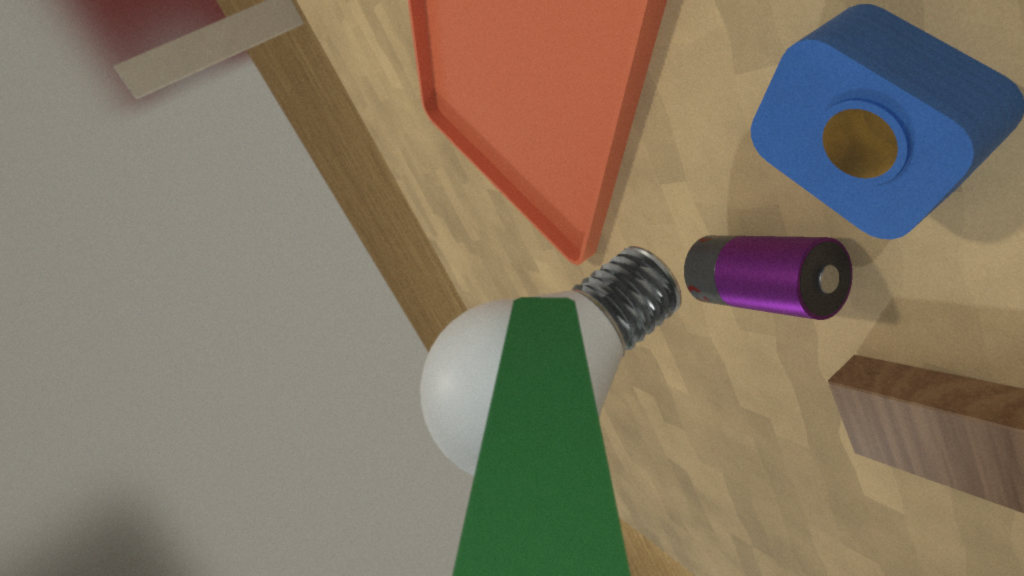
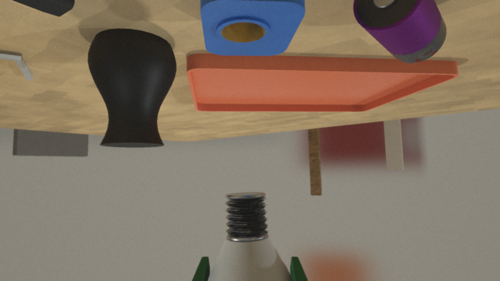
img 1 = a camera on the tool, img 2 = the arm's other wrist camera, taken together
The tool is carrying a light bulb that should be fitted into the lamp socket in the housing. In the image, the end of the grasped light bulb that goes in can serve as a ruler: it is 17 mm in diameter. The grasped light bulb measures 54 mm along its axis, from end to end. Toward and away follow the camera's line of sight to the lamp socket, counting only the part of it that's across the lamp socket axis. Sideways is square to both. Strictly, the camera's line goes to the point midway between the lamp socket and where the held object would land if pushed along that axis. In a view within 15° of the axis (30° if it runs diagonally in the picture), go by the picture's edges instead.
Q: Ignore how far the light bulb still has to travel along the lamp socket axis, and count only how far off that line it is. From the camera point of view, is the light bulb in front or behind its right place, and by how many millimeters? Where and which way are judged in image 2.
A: Behind, 4.7 mm

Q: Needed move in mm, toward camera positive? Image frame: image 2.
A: 4.7 mm
